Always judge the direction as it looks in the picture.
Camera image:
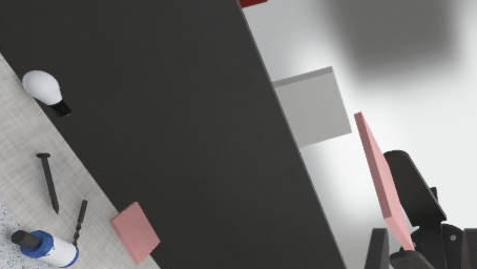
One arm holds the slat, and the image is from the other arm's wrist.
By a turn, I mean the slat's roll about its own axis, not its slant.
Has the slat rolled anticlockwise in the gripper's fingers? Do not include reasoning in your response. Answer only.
yes
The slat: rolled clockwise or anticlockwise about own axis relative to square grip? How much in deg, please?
10° anticlockwise
